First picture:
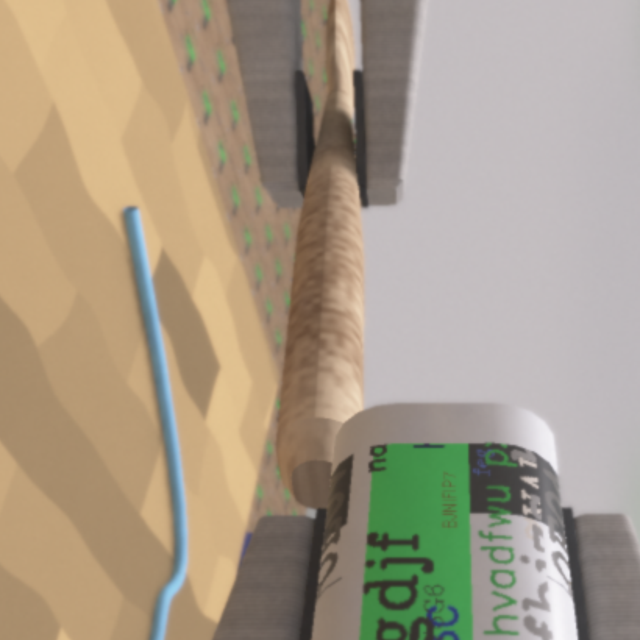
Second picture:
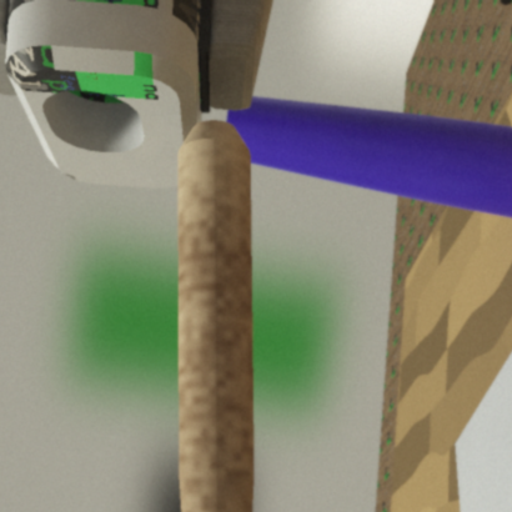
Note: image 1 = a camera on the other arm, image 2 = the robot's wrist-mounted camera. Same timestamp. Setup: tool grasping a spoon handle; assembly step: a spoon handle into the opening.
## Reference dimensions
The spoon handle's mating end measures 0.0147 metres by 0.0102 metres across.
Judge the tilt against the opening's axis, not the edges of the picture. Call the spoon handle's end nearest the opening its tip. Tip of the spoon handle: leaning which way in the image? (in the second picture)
Left
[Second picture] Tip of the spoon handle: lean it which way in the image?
Right
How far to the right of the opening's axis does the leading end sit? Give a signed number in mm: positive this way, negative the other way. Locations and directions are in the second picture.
+16.9
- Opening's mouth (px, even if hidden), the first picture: (462, 485)
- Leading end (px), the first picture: (318, 485)
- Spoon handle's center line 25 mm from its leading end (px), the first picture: (325, 347)
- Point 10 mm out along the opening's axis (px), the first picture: (460, 424)
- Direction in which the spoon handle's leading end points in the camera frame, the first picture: [0.08, 0.65, -0.76]
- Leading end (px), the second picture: (214, 135)
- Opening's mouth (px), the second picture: (94, 124)
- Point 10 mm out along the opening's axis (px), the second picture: (90, 192)
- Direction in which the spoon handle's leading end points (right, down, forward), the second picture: [-0.01, -1.00, 0.07]
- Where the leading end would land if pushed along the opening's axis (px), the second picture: (214, 132)
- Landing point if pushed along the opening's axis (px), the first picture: (318, 487)
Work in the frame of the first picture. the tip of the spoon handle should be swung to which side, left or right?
left
